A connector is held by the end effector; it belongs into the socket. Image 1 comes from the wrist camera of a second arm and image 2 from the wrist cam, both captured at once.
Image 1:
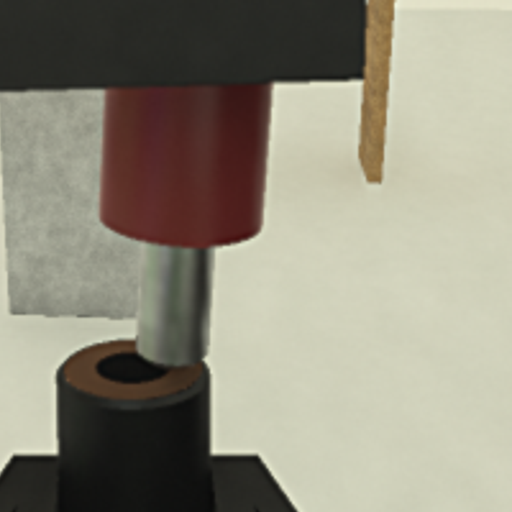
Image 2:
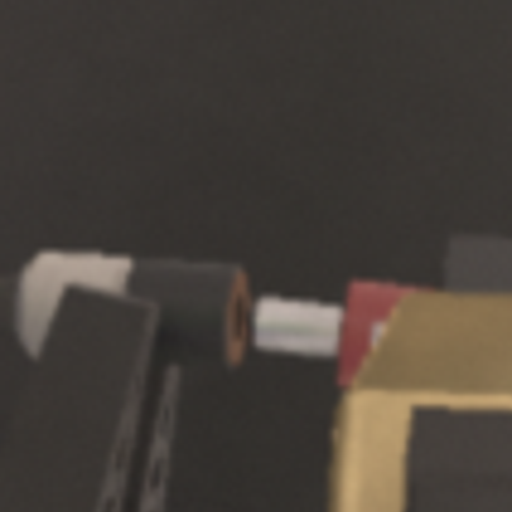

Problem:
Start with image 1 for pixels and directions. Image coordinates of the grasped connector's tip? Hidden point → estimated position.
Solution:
(171, 357)
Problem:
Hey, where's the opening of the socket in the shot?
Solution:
(133, 367)
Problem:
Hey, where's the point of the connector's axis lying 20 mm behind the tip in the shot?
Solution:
(187, 97)
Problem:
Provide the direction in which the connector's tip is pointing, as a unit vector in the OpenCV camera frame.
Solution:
[-0.05, 0.99, 0.16]
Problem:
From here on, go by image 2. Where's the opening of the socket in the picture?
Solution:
(238, 317)
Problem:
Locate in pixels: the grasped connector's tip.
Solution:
(251, 321)
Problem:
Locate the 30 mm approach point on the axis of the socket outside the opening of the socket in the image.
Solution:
(501, 334)
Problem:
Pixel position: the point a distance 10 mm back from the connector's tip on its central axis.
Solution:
(337, 332)
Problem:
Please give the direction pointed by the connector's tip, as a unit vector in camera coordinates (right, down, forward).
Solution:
[-0.99, -0.12, -0.03]
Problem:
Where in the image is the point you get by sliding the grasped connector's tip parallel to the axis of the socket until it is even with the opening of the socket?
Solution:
(242, 321)
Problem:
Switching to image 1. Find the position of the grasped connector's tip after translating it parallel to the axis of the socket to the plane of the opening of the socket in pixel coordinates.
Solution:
(171, 371)
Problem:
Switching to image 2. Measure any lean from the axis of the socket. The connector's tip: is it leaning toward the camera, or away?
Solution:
toward
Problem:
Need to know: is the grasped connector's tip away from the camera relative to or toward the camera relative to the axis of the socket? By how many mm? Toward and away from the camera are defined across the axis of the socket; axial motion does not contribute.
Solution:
Away, 3.0 mm
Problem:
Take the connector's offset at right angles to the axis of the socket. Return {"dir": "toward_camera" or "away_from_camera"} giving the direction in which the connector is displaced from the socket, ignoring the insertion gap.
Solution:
{"dir": "away_from_camera"}
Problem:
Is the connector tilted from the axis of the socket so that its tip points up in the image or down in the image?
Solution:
Up
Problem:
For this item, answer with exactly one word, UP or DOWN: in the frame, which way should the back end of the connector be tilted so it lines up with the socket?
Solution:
UP
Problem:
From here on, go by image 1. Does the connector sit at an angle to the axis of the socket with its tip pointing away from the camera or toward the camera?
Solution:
Away
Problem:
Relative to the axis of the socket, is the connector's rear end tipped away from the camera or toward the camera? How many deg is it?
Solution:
Toward, 4°
